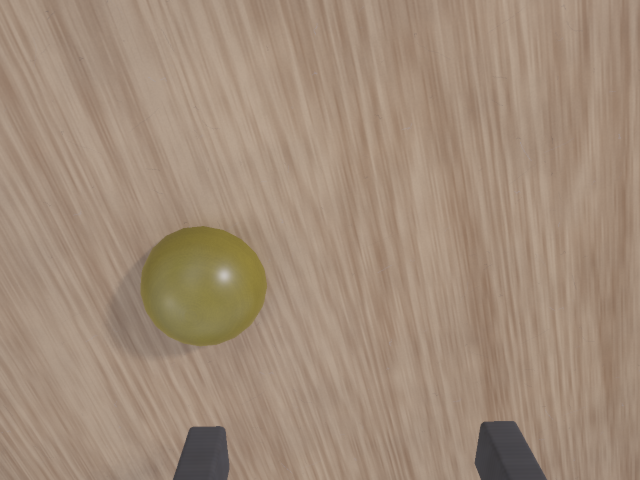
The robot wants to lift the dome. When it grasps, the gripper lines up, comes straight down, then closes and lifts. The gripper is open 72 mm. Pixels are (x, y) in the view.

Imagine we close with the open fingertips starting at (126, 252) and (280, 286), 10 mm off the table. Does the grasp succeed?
Yes
